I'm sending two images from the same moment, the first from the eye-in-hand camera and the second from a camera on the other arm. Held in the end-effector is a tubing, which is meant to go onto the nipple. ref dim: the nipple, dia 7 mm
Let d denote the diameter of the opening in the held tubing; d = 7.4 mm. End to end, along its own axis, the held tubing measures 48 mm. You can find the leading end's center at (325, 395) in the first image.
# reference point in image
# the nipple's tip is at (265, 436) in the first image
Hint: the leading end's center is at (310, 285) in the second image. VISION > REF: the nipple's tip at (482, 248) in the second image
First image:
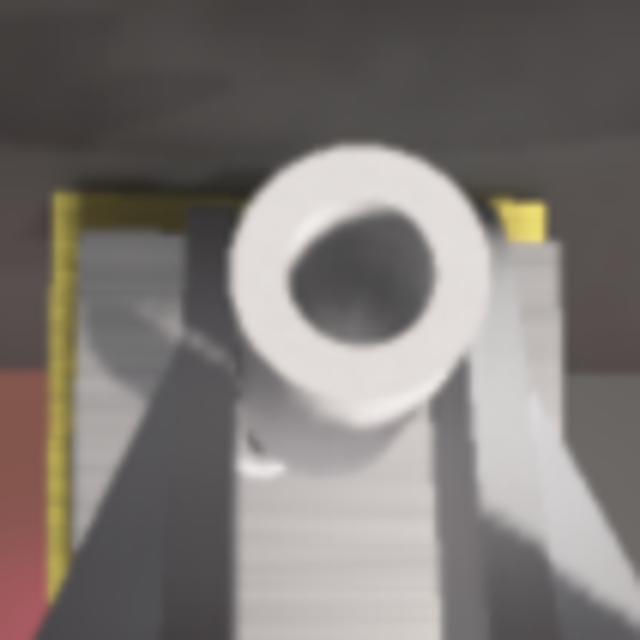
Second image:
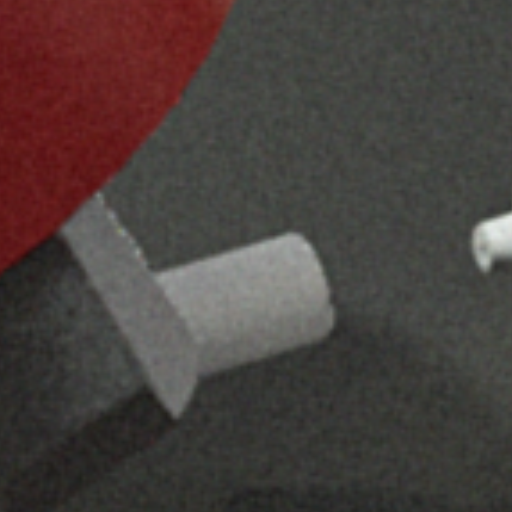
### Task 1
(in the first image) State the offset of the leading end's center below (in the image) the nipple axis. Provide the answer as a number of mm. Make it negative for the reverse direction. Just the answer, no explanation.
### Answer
-3.2
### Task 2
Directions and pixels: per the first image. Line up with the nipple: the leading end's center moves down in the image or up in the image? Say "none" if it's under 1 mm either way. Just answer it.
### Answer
Down
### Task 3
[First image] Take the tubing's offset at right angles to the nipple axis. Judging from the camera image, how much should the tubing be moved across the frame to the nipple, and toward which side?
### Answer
2.1 mm toward the left
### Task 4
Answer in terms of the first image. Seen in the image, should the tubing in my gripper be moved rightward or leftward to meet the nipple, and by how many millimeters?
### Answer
Leftward, 2.1 mm
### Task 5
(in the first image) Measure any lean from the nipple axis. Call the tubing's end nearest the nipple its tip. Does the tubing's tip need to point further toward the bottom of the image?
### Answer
No
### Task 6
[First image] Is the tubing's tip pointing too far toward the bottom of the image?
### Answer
Yes
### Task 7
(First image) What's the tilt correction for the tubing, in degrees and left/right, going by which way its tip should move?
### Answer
7° left
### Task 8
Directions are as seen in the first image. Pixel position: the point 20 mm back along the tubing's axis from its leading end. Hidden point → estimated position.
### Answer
(336, 357)
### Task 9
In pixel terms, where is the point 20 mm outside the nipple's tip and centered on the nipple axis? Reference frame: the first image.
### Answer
(297, 437)
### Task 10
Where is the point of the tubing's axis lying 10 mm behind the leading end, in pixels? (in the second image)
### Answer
(229, 310)
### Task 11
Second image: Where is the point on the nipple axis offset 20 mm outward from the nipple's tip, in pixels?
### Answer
(315, 271)
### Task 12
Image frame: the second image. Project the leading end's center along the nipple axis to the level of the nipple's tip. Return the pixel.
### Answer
(473, 262)
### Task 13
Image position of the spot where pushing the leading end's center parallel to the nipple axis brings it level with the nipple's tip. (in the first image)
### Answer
(289, 399)
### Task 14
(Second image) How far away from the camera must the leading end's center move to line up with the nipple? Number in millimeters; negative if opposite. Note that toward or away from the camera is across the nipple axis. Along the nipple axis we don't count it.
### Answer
-3.6
